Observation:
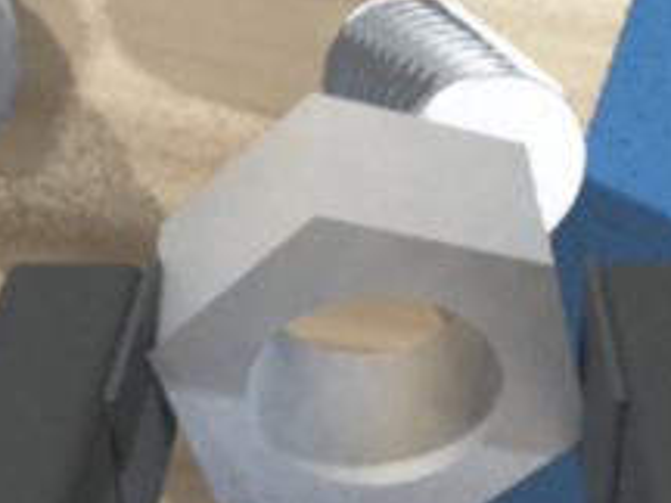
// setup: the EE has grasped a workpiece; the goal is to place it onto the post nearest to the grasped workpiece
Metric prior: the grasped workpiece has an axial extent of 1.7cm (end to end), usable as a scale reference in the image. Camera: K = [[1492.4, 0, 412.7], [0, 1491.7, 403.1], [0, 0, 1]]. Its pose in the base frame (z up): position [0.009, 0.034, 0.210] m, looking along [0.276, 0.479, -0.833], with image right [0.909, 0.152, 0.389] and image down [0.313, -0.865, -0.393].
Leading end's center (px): (367, 265)
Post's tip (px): (495, 170)
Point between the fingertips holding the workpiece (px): (373, 343)
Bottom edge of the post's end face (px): (493, 256)
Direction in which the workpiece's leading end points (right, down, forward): [-0.06, -0.68, 0.73]
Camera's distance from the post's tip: 14.7 cm
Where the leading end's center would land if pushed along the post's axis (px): (336, 218)
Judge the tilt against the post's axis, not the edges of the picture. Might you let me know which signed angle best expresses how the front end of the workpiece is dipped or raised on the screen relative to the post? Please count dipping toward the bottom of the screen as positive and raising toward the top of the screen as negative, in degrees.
-13°
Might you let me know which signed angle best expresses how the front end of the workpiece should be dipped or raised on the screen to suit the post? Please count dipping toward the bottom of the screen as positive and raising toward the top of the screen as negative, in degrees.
+13°
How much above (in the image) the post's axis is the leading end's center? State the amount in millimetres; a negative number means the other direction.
-3.1
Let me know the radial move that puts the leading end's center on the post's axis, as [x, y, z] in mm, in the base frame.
[13.0, 7.8, 5.8]
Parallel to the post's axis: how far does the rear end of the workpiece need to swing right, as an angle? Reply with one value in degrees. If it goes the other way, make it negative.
12
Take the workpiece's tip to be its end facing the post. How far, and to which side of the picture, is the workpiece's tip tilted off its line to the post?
12° to the right
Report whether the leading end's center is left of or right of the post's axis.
Left
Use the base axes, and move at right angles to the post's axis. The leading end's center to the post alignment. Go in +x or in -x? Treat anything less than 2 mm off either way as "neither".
+x
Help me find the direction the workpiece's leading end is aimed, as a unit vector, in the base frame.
[-0.07, 0.93, -0.36]
